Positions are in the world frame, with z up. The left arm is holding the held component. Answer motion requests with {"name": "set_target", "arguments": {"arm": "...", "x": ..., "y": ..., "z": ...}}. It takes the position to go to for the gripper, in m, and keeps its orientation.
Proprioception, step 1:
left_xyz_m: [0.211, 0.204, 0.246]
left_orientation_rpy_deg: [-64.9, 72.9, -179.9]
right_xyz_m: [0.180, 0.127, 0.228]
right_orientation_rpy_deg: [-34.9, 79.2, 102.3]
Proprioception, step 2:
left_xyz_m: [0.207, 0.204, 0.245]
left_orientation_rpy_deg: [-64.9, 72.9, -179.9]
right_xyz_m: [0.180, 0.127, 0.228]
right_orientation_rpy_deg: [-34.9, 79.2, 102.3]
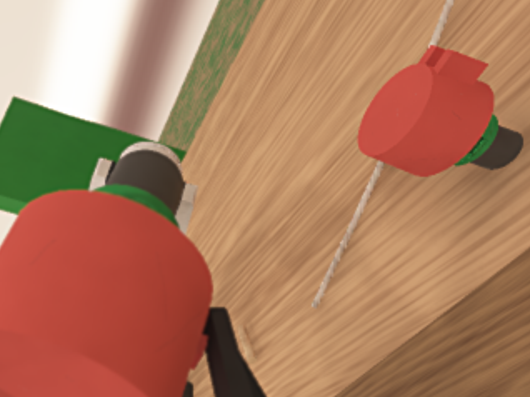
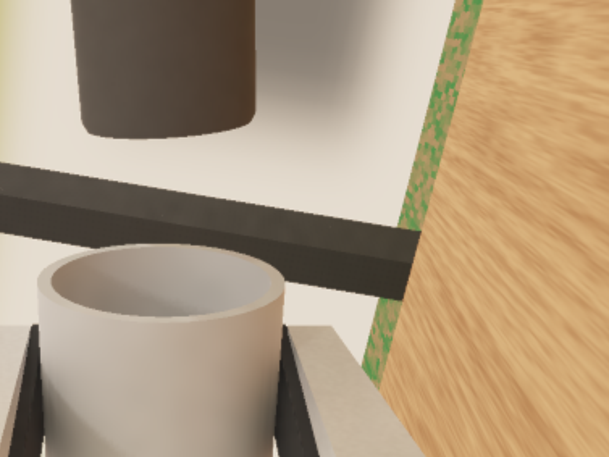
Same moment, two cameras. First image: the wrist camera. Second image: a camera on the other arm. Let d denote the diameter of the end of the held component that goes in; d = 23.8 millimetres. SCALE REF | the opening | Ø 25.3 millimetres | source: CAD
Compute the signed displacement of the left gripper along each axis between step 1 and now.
[-0.004, 0.000, -0.001]
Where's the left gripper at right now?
[0.207, 0.204, 0.245]
